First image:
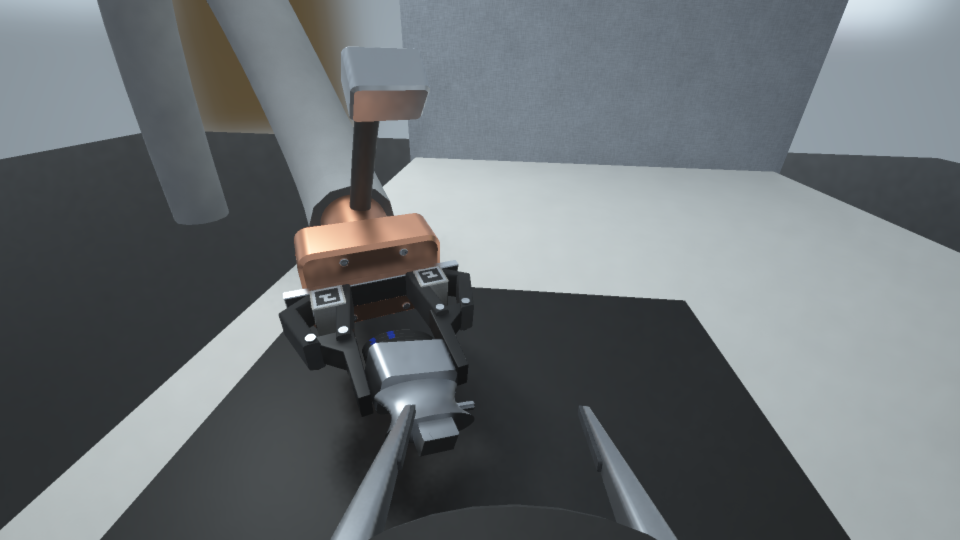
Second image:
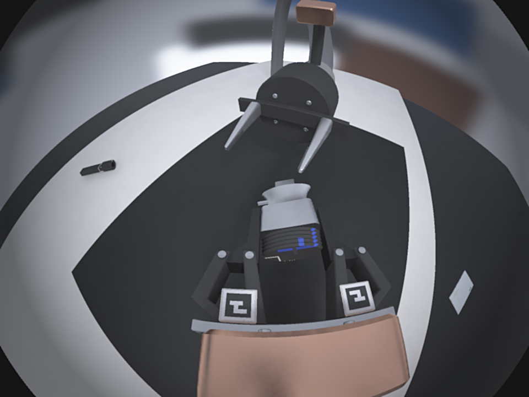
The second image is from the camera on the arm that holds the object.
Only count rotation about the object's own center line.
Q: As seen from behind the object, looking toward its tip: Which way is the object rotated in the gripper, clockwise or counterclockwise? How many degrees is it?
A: counterclockwise, 15.0°
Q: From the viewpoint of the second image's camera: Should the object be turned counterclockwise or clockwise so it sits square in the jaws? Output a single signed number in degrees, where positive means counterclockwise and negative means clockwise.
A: -15.0
